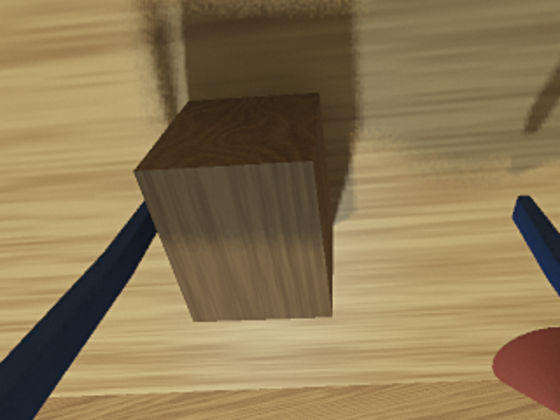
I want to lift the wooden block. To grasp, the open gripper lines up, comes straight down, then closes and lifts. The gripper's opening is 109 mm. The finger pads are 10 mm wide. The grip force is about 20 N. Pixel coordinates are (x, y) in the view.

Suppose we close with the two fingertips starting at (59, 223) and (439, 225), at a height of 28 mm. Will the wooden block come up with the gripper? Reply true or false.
true
